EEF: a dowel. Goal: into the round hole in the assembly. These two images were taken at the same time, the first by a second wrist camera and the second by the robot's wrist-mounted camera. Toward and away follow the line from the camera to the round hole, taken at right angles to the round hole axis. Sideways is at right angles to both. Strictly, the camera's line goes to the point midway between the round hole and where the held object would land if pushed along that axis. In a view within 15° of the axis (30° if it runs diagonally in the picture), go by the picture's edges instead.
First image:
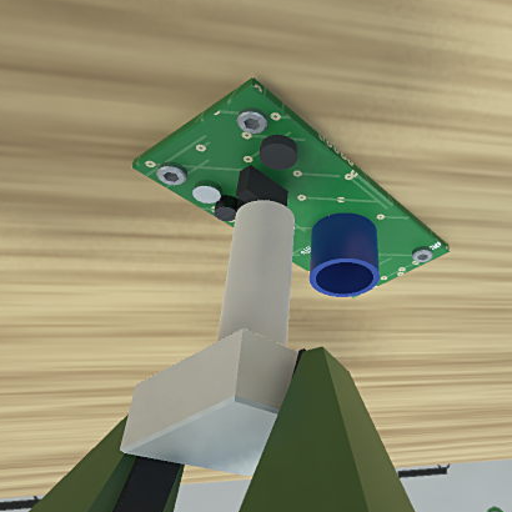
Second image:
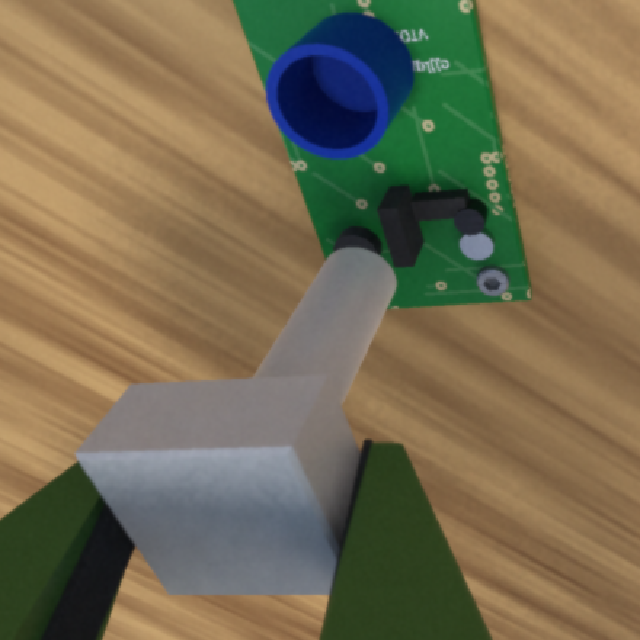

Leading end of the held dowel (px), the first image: (265, 217)
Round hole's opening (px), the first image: (344, 278)
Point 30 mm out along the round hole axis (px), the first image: (345, 405)
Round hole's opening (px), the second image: (327, 103)
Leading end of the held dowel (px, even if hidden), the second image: (361, 275)
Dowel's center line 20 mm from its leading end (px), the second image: (310, 369)
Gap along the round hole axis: 0.2 mm
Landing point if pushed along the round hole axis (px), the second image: (361, 274)
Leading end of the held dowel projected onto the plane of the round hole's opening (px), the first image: (265, 216)
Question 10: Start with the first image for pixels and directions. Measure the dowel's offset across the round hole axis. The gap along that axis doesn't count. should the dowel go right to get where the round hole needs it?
yes
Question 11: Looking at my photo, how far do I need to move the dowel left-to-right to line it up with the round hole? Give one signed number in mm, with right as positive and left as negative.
+16.9 mm
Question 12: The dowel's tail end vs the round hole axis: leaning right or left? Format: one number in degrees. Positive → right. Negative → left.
1
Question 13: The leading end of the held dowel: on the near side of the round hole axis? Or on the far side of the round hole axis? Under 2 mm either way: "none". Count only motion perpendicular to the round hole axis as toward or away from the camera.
Near side
